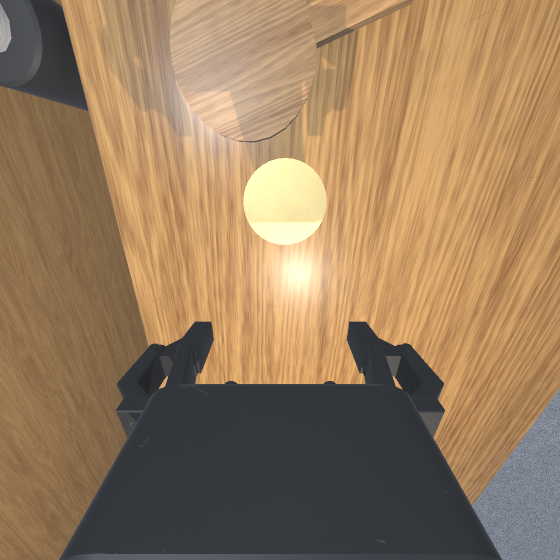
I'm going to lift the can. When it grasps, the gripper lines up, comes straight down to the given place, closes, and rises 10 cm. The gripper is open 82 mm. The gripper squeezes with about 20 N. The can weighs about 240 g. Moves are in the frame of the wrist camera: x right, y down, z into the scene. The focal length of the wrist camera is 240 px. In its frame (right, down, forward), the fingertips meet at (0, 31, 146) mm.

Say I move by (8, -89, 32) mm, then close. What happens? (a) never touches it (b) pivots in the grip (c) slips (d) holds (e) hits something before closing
d

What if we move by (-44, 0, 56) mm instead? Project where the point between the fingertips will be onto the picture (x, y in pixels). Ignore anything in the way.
(228, 316)

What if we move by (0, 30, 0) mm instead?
(280, 380)

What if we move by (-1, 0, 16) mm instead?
(278, 325)

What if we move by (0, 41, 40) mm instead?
(280, 372)

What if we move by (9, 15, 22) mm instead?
(293, 345)

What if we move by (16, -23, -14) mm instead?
(309, 295)

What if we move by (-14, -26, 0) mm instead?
(256, 287)

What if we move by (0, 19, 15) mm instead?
(280, 354)
